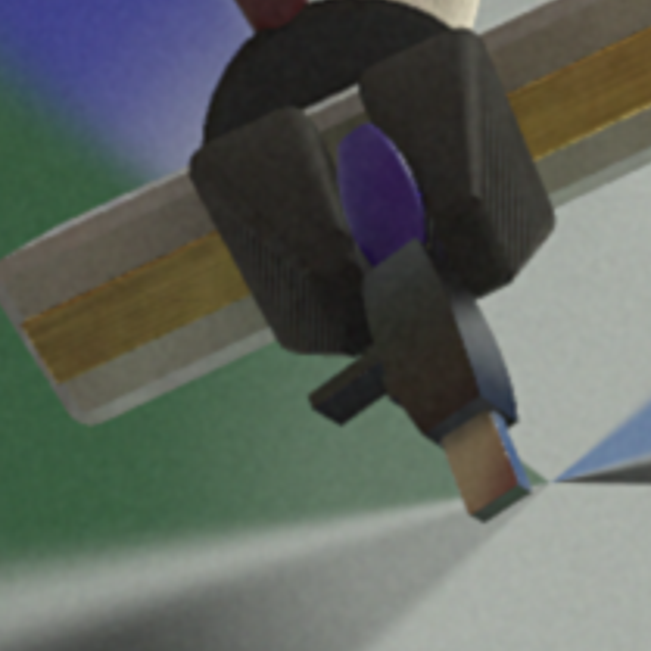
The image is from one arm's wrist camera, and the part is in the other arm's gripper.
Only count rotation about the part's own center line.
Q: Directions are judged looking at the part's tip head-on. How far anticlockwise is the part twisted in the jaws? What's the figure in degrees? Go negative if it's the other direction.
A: 18.5

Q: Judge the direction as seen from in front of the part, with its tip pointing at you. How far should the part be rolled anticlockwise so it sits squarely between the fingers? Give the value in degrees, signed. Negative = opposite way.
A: -18.5
